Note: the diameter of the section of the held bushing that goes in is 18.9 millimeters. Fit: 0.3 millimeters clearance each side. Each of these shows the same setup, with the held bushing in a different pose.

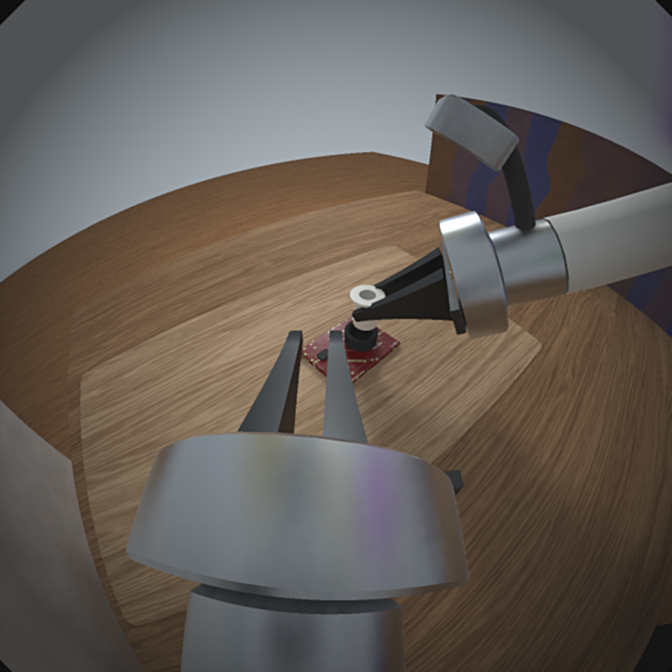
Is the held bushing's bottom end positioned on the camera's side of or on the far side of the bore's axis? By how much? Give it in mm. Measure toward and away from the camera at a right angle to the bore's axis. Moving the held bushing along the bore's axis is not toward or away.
1 mm to the camera's side

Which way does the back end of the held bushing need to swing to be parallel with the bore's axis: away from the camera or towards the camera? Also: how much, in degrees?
0.0°

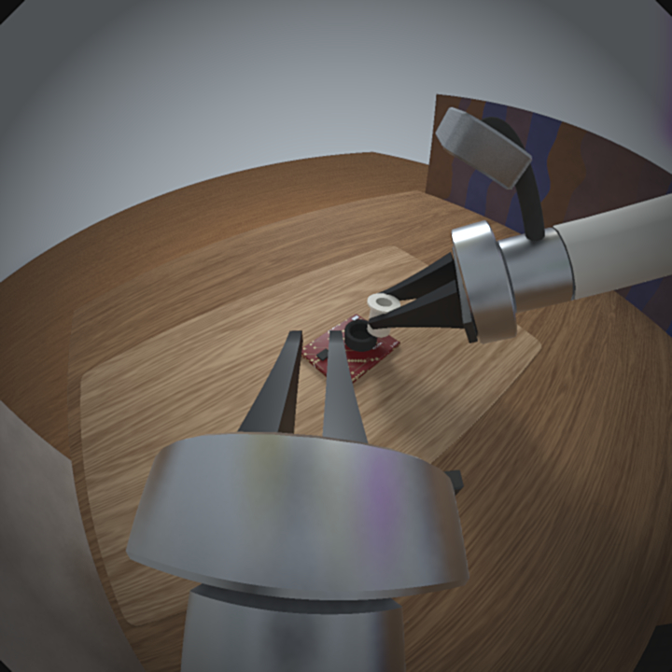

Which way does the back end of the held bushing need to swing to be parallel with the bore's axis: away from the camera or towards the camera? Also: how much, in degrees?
5.3° towards

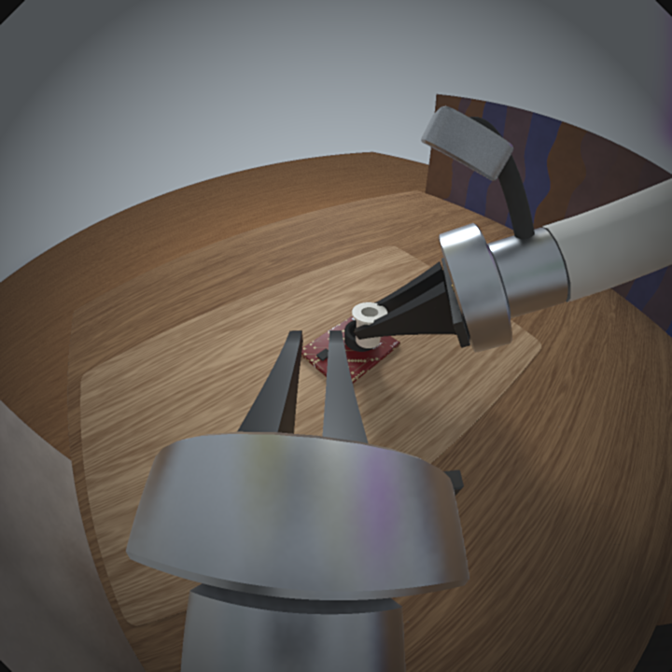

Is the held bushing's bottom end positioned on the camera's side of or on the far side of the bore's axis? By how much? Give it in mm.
12 mm to the camera's side

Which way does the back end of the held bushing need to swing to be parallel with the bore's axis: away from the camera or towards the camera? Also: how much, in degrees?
4.4° towards

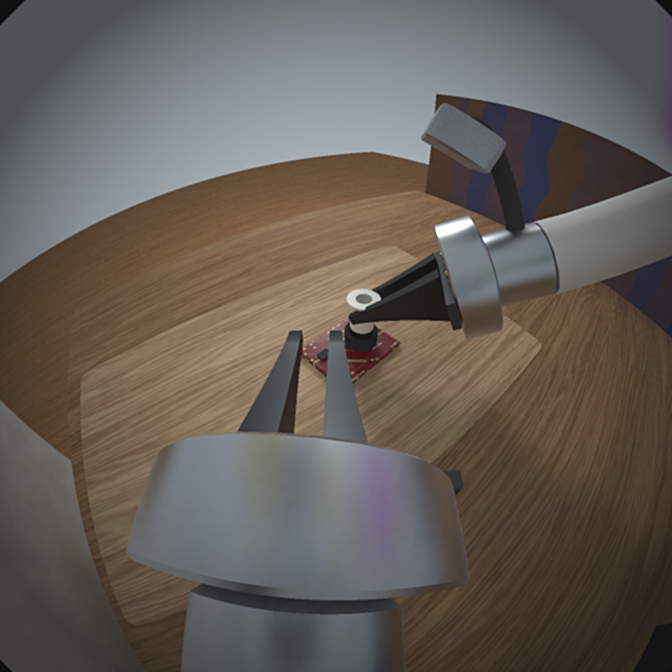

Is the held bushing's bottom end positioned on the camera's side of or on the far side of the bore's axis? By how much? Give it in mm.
0 mm

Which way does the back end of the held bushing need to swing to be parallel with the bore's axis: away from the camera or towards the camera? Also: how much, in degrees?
0.0°

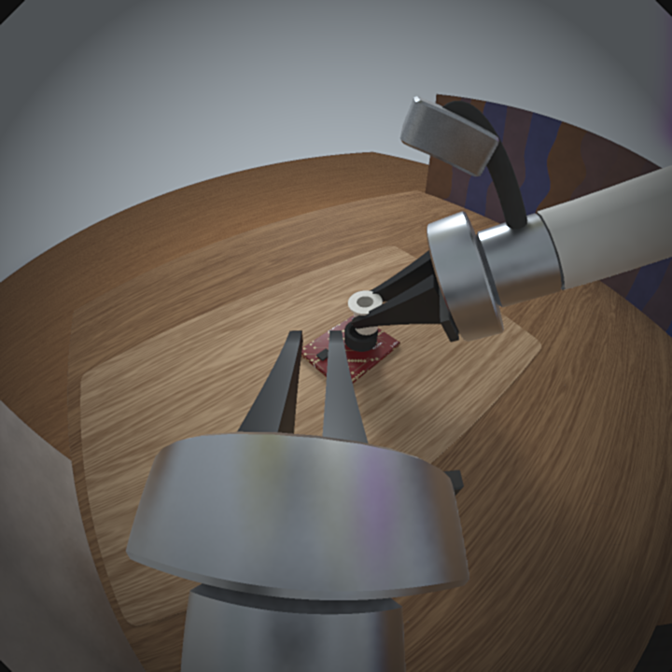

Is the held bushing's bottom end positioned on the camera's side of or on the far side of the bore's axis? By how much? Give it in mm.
2 mm to the far side

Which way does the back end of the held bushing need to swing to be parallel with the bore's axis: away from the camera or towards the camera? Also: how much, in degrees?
5.4° away

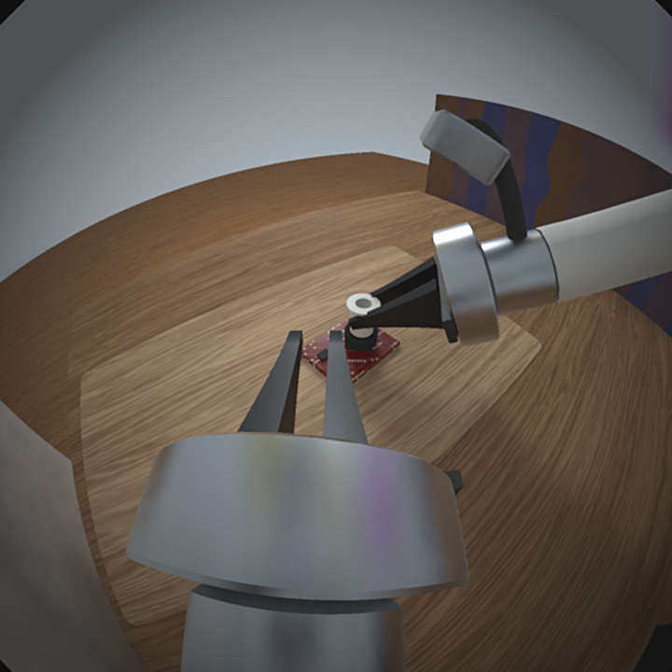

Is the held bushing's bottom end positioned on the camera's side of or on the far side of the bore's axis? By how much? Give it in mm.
0 mm

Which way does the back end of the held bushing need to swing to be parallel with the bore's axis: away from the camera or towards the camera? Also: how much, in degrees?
0.0°

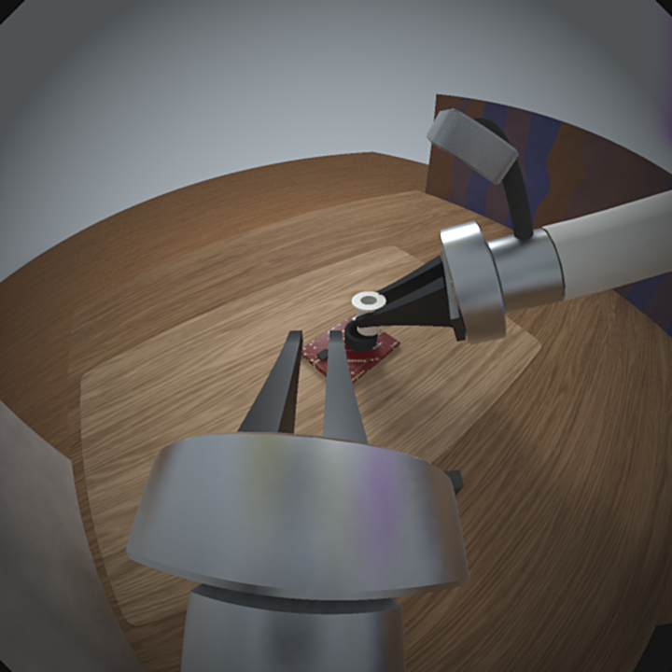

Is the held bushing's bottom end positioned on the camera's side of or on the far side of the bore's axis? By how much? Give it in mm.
0 mm

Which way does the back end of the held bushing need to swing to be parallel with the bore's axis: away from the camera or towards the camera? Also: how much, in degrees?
3.9° towards

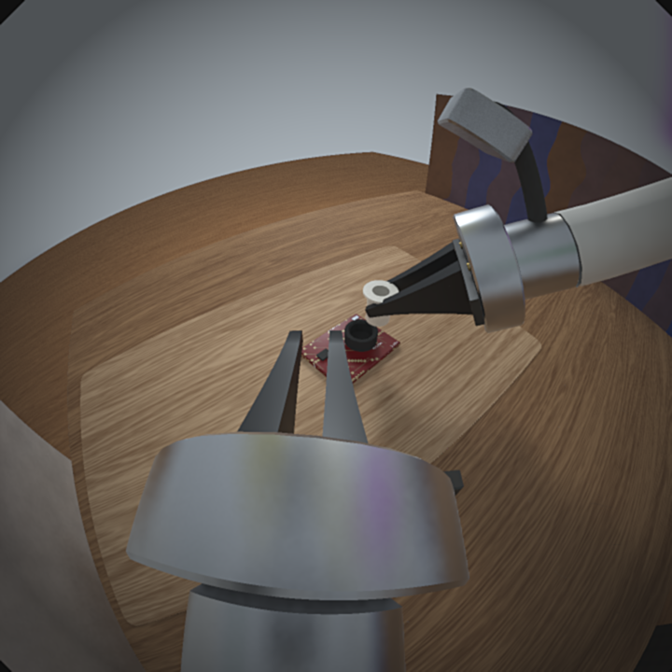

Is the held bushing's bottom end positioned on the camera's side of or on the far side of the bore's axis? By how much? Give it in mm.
1 mm to the camera's side

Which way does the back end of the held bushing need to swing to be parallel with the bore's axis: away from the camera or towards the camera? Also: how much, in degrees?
2.9° away
